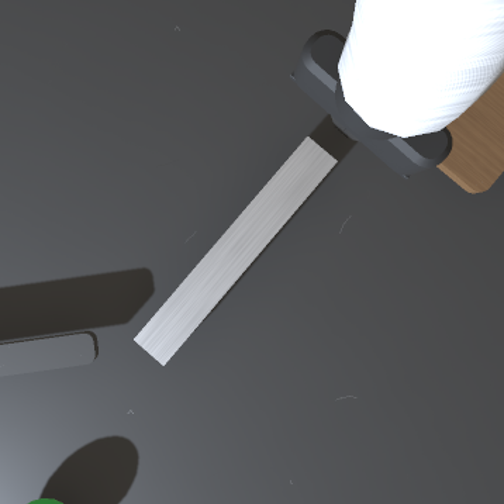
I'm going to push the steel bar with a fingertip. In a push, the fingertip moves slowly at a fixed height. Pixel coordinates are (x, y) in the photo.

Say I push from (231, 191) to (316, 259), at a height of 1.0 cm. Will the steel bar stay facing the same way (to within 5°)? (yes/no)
no
